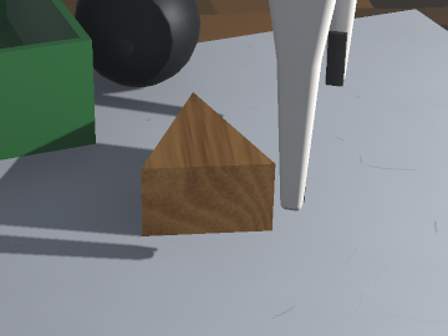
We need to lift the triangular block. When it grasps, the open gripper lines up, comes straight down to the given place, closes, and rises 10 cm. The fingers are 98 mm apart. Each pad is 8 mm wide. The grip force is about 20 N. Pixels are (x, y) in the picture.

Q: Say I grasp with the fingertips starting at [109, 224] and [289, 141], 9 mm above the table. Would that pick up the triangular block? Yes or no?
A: Yes
